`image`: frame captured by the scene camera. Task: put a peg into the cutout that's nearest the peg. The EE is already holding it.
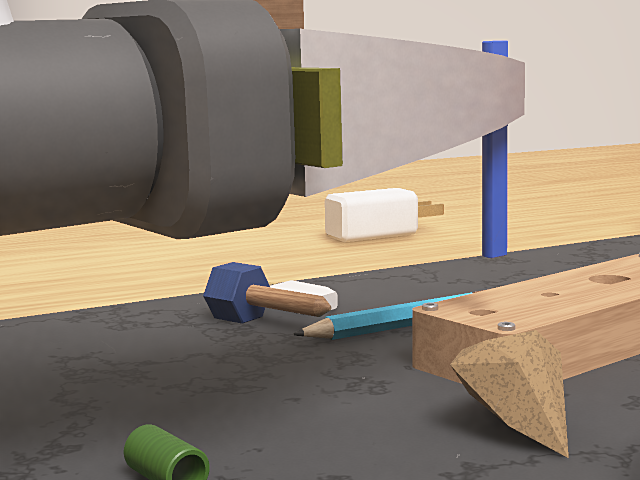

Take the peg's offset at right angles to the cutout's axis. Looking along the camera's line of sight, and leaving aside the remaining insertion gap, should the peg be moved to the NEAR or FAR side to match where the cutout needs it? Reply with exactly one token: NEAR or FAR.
FAR
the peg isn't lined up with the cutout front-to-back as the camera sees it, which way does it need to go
back, away from the camera
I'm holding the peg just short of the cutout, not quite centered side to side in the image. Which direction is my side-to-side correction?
Leftward.
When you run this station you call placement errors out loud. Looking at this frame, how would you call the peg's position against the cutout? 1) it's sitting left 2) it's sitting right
2
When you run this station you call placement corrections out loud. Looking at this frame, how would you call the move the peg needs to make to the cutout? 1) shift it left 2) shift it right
1
